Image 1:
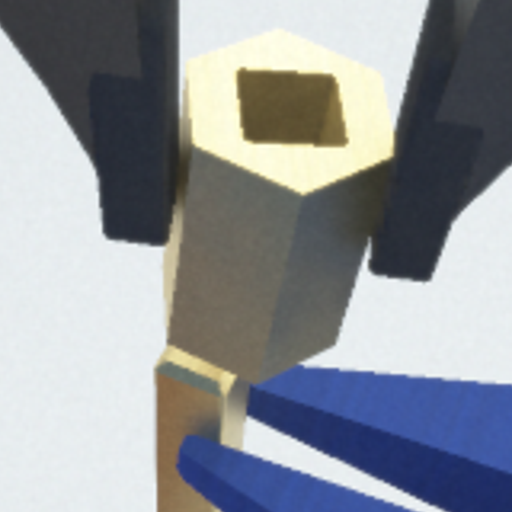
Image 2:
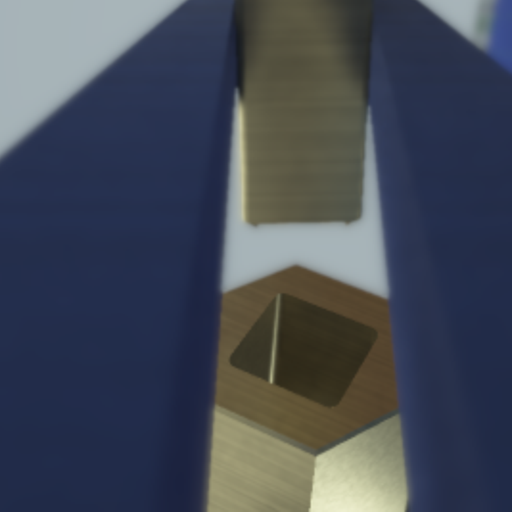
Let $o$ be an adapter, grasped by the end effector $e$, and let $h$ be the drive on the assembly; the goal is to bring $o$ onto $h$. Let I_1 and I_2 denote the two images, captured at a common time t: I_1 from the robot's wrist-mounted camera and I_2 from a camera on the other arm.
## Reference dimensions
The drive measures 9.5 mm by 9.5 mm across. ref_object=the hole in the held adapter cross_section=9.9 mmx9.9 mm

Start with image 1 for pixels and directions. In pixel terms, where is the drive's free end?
(204, 349)
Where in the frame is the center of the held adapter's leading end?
(247, 307)
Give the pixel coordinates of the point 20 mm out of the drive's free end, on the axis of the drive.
(209, 245)
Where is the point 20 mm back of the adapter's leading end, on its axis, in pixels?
(274, 183)
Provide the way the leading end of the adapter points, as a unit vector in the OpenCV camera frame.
[-0.18, 0.56, 0.81]
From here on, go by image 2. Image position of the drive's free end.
(299, 195)
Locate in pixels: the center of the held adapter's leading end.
(305, 346)
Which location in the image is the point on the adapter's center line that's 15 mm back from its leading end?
(292, 466)
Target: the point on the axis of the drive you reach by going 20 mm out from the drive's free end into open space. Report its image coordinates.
(298, 362)
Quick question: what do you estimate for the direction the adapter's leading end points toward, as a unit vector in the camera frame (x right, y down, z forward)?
[0.07, -0.87, -0.48]
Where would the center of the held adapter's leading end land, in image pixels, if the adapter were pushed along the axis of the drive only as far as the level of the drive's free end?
(306, 238)
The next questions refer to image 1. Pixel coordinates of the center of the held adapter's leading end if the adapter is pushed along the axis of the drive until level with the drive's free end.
(242, 366)
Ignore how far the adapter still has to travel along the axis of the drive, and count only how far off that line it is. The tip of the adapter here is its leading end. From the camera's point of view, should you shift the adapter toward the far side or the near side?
The far side
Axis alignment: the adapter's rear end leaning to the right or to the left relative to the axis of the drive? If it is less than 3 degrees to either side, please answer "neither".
Right
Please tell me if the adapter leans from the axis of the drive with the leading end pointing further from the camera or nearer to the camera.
Nearer
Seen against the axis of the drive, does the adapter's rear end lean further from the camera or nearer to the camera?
Further
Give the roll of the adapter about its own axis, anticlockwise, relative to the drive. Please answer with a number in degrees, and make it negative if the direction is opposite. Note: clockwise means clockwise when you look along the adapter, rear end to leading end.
28.4
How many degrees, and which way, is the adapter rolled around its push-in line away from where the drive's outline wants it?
28.4° counterclockwise.
